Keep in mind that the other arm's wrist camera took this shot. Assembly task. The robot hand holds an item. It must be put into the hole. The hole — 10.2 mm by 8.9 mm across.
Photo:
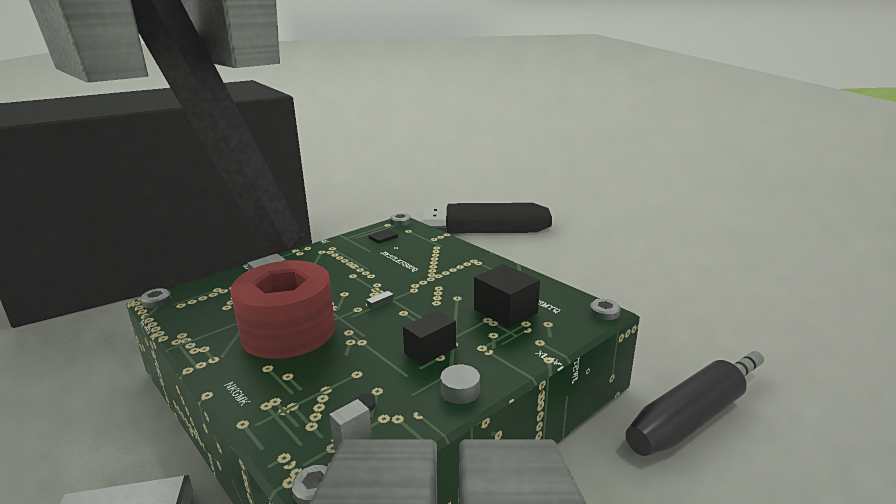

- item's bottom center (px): (284, 242)
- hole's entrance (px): (280, 280)
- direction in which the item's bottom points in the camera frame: [0.29, 0.79, 0.54]
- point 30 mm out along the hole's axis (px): (256, 133)
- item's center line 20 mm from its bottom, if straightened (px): (269, 147)
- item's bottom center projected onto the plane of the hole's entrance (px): (288, 269)
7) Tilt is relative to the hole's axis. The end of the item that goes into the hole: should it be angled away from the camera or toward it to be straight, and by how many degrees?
Toward the camera, 4°
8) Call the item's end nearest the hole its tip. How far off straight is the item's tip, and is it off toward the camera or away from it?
4°, away from the camera
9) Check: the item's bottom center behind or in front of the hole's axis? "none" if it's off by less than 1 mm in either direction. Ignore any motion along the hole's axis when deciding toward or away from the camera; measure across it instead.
behind
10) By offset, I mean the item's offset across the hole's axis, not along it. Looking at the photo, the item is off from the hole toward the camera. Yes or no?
No
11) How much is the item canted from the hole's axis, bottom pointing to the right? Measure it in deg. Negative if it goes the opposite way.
+18
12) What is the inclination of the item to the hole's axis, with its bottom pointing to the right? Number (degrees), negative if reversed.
+18
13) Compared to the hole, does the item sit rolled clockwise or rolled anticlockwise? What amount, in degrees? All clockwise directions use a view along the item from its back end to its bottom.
clockwise, 14 degrees
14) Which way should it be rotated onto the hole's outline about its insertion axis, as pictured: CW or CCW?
CCW
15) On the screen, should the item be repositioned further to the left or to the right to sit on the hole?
It should be repositioned further to the left.
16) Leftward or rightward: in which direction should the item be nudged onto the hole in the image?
Leftward
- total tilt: 18 degrees
